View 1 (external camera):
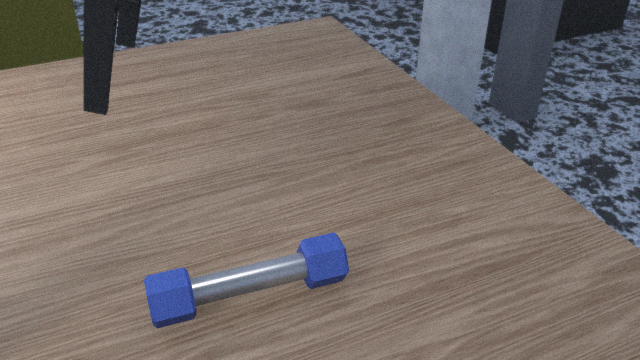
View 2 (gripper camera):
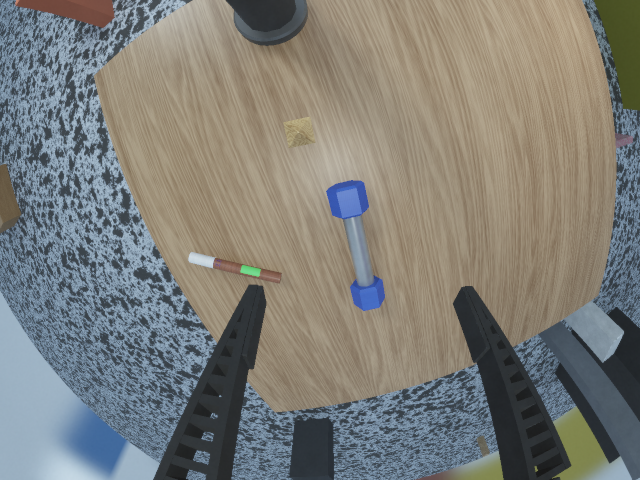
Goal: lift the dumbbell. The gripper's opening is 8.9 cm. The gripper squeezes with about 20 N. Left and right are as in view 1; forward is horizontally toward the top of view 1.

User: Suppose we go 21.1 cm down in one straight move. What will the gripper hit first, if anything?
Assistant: Nothing
